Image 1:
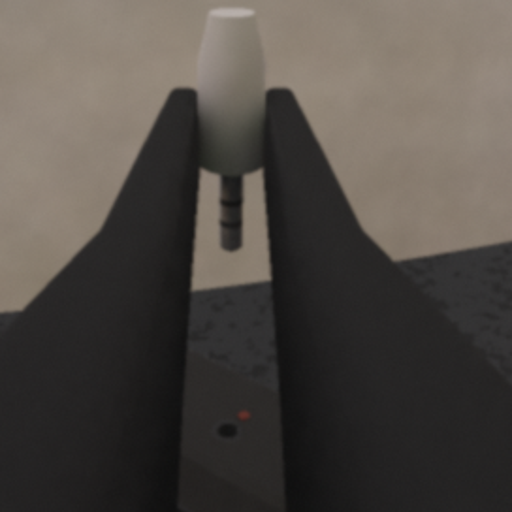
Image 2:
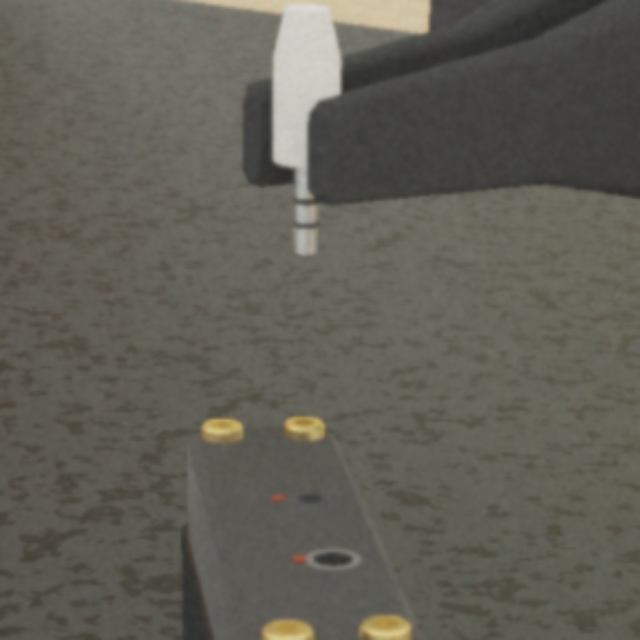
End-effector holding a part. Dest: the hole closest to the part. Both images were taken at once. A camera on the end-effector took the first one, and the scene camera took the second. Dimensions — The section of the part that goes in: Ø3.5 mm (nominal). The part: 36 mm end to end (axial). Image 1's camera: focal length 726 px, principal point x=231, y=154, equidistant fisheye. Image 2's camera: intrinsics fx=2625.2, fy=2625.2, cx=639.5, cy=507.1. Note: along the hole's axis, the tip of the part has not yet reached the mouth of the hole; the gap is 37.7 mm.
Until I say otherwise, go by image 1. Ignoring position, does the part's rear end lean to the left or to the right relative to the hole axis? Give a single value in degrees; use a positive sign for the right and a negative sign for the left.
0.1

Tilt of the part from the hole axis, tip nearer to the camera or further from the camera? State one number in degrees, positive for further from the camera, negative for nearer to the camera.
-0.3

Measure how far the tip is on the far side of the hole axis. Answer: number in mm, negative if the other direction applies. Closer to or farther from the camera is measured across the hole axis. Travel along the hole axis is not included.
0.8

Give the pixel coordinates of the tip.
x=231, y=247

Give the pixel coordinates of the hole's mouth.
x=227, y=430

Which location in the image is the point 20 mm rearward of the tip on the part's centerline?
x=231, y=122

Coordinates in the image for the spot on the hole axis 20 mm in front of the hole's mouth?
x=227, y=343

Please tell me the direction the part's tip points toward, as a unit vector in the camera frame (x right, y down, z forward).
[0.00, 0.92, 0.39]

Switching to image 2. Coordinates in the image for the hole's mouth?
x=310, y=498

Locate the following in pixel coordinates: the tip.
x=306, y=254

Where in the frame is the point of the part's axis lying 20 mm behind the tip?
x=306, y=118

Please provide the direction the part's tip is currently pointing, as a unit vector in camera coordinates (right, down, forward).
[-0.05, 0.93, 0.35]

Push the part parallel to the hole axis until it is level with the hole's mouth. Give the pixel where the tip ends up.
x=303, y=499

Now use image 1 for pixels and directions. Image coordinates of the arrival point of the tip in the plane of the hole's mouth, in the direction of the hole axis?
x=230, y=427
